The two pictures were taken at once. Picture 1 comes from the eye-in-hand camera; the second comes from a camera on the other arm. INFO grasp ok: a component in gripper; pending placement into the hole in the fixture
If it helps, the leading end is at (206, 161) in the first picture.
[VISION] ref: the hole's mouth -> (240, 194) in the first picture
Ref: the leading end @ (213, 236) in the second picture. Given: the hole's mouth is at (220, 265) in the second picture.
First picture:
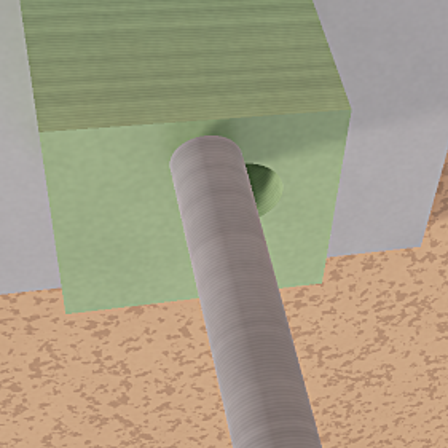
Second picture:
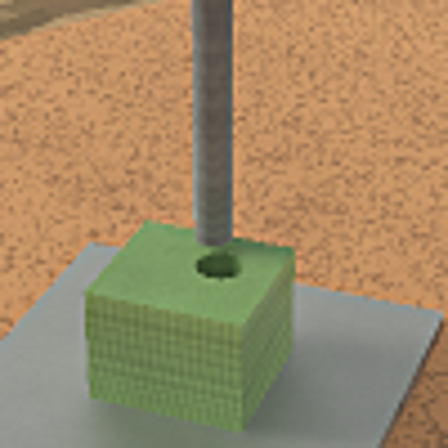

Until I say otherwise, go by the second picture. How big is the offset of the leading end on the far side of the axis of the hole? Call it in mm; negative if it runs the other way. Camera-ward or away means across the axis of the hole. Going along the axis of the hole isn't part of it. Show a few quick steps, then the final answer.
The second picture: leading end at (213, 236), hole at (220, 265)
The first picture: leading end at (206, 161), hole at (240, 194)
Let g be the gap along the axis, d the offset away from the second picture's camera, and s the offset to the right in the second picture
s ≈ -1.1 mm
In the second picture it looks 4.7 mm out along the axis: 0.86 g + 0.51 d = 4.7
In the first picture it looks -3.4 mm out along the axis: 0.75 g - 0.65 d - 0.1 s = -3.4
Solving: g = 1.3 mm, d = 7.0 mm
Answer: +7.0
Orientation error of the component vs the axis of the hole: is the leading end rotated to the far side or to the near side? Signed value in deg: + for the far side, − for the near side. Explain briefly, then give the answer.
If it were straight, the component would be seen about 60° from end-on
It's seen about 60° from end-on
Its back end leans 60 - 60 = 0°
Answer: 0
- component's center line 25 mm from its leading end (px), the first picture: (266, 403)
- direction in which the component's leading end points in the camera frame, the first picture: [-0.27, -0.82, 0.50]
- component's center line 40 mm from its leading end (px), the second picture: (212, 8)
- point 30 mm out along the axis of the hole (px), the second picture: (220, 95)
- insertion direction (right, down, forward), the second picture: [0.01, 0.86, 0.51]
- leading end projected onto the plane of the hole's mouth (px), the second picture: (213, 244)
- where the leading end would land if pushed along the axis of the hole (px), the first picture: (203, 150)
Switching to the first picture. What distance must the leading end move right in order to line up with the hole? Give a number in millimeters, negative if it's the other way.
+2.2
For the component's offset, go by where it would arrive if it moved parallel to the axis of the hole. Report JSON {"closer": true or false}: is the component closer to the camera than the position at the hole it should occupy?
{"closer": true}
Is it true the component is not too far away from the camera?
Yes
